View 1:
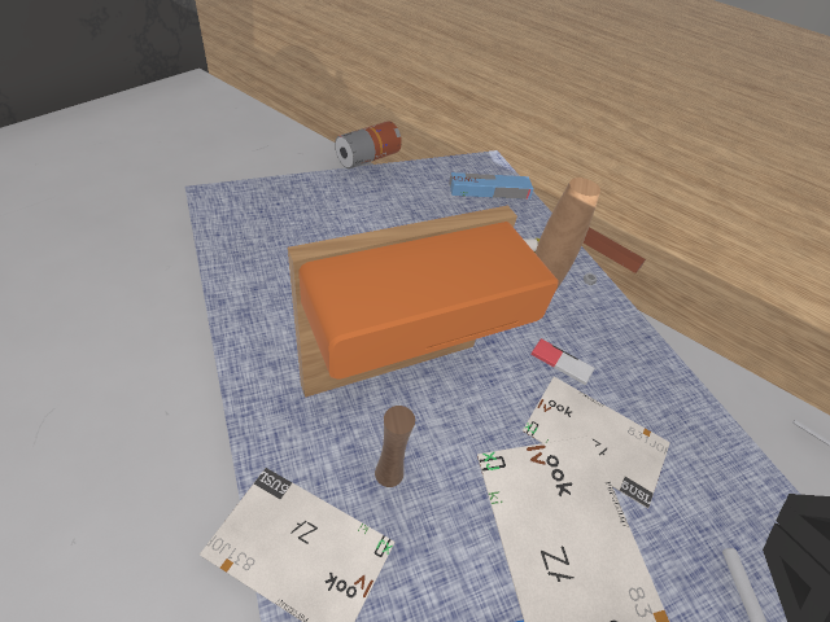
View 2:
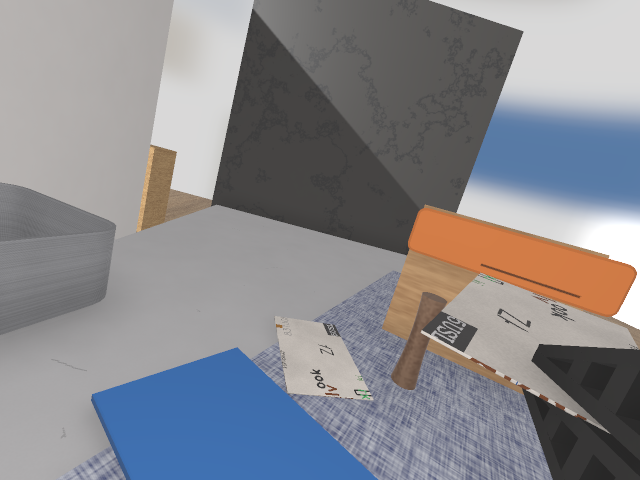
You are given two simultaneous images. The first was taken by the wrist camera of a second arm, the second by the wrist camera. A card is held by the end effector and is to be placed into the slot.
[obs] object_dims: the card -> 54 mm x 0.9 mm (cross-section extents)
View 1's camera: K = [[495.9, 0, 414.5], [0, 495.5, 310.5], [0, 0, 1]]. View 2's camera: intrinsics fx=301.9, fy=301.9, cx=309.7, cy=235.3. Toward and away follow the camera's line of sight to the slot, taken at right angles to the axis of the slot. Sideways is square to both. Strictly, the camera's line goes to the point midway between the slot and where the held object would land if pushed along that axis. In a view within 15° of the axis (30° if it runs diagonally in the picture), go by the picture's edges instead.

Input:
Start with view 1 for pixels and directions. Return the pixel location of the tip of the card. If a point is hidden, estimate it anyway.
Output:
(535, 444)
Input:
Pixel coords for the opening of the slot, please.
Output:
(474, 334)
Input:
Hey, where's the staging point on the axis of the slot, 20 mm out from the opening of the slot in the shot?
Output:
(493, 364)
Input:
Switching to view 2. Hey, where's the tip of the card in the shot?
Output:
(545, 298)
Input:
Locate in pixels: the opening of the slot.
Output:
(527, 280)
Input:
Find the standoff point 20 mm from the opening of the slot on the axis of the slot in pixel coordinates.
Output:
(534, 286)
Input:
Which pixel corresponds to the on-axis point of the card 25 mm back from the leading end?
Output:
(543, 314)
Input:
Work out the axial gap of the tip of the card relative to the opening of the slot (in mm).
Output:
65
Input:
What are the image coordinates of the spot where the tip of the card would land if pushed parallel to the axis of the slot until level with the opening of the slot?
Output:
(519, 273)
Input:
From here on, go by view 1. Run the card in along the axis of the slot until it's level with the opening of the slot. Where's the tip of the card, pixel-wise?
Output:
(465, 334)
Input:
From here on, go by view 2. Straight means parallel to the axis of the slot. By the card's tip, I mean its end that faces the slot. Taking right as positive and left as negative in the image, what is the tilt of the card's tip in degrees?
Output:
13°
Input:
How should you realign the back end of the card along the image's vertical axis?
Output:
Tilt it up
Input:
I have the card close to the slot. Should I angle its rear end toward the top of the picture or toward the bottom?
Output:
Top
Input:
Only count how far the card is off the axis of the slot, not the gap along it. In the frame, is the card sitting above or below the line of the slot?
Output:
Above
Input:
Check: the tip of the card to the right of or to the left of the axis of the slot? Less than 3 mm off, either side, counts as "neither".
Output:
left
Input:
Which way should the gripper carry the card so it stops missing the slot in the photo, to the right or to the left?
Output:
It should carry it to the right.
